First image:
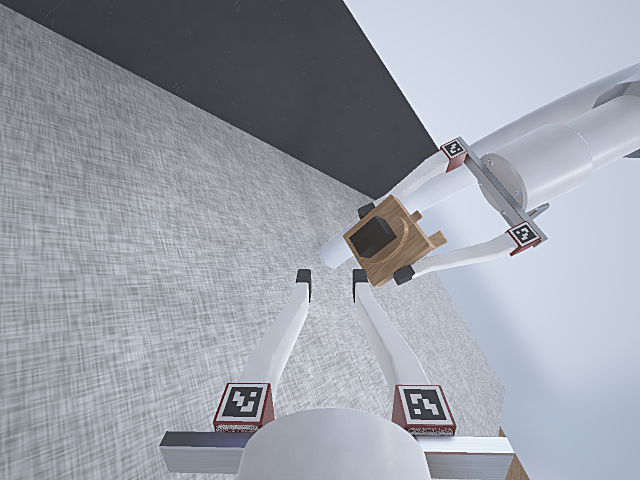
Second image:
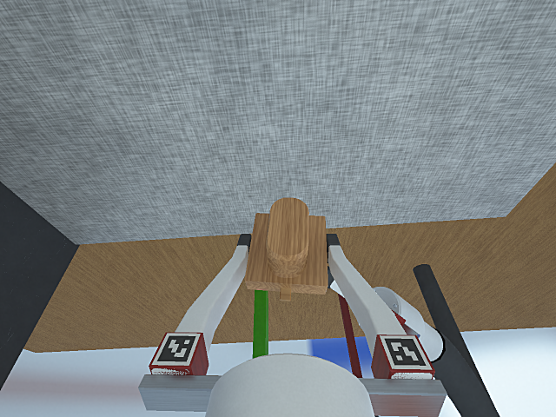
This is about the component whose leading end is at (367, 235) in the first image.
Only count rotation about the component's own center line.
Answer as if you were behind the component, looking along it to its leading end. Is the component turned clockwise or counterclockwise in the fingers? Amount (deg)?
3.5° clockwise
